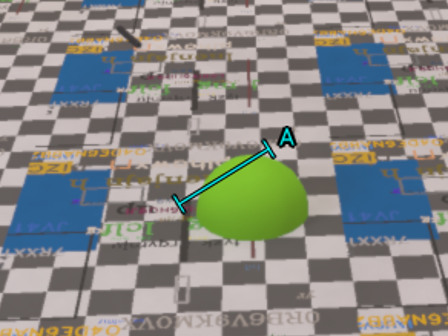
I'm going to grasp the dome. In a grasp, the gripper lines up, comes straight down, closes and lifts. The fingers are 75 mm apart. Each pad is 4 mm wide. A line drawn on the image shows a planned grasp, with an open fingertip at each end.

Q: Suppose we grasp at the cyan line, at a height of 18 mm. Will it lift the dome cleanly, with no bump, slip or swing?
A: No
